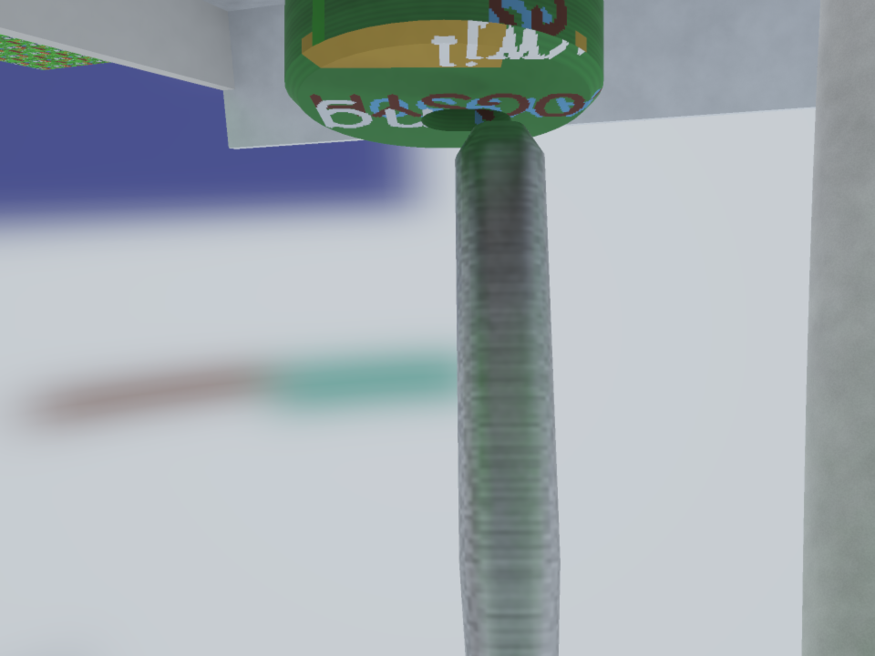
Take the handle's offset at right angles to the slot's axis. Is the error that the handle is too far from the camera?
No
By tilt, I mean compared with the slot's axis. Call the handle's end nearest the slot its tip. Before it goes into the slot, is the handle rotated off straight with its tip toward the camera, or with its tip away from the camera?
It's rotated with its tip away from the camera.
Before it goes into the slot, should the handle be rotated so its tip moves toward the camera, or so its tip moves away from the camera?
It should be rotated so its tip moves toward the camera.
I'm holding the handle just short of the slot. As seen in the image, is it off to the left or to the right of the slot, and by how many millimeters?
To the right, 4.6 mm
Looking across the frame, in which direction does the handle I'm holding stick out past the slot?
To the right.
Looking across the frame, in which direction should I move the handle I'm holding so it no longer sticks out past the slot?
To the left.
